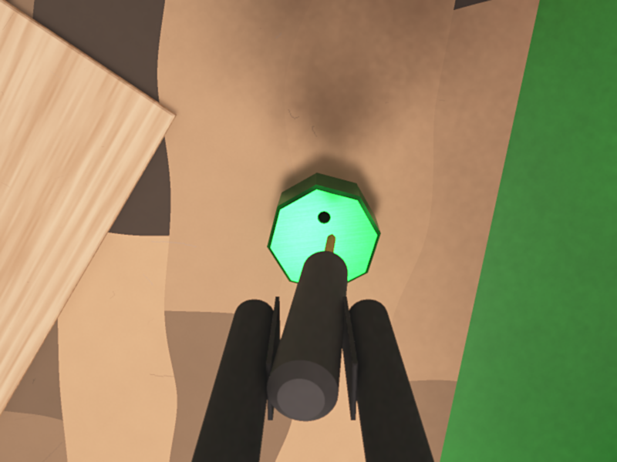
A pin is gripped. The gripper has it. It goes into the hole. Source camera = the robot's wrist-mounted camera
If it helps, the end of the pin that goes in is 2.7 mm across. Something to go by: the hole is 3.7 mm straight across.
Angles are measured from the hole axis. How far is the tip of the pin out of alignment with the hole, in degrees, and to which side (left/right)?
4 degrees, right

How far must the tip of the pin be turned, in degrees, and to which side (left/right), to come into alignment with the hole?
4 degrees, left

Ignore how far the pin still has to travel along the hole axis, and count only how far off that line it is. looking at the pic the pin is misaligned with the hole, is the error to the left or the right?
to the right
